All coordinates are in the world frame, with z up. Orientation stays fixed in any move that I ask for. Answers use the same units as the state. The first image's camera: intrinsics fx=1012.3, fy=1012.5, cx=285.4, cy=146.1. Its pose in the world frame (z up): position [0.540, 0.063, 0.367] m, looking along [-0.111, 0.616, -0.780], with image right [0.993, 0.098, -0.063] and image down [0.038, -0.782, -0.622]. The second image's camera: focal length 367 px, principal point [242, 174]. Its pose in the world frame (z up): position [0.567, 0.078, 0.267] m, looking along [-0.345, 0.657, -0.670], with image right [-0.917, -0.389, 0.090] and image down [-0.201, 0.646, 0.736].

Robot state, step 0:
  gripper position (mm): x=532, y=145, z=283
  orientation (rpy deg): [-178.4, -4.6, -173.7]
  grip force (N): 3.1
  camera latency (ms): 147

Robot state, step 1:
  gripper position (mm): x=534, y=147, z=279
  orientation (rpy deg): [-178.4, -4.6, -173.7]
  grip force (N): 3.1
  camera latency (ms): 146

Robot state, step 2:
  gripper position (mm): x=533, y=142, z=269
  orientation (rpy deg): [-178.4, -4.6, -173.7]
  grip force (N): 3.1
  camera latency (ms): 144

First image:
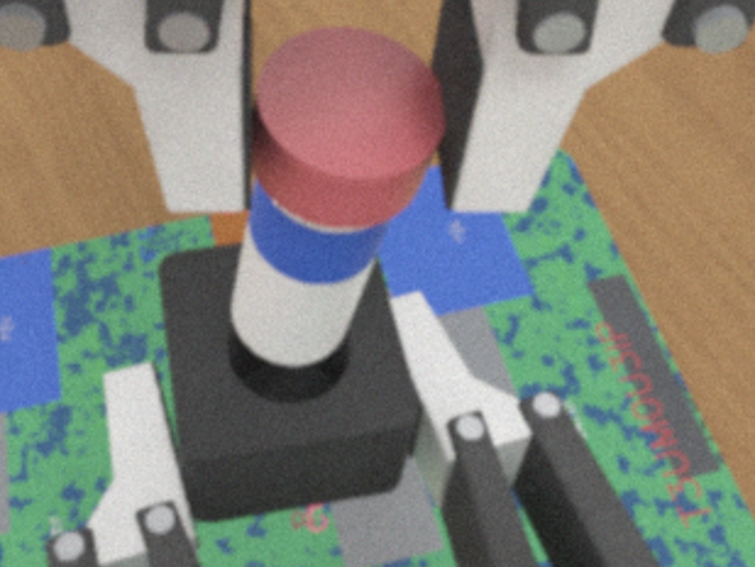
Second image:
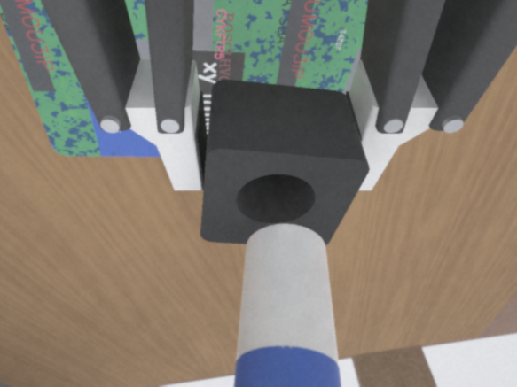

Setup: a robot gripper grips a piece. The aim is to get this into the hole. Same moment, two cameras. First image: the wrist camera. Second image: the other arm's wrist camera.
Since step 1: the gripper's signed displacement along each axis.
x=-1, y=-5, z=-10
